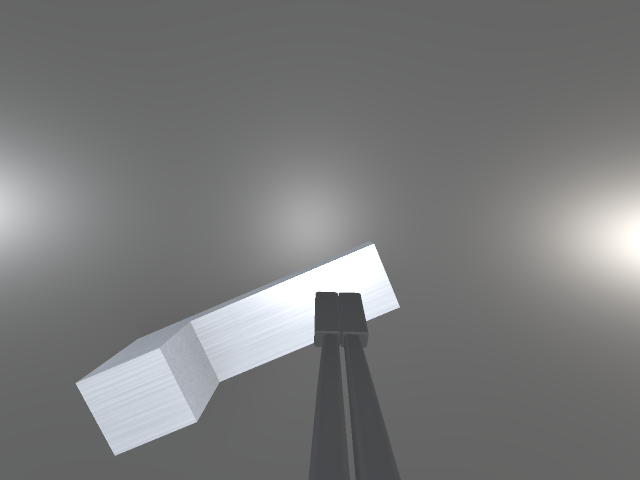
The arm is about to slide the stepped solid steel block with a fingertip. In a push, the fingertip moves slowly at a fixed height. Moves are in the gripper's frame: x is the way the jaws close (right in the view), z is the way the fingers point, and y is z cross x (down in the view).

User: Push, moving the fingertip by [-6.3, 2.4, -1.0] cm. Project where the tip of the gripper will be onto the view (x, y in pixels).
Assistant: [186, 354]

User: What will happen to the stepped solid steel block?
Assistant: It slides along with almost no turn.

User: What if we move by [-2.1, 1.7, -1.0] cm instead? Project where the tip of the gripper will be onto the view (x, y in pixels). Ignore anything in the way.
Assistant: [284, 346]
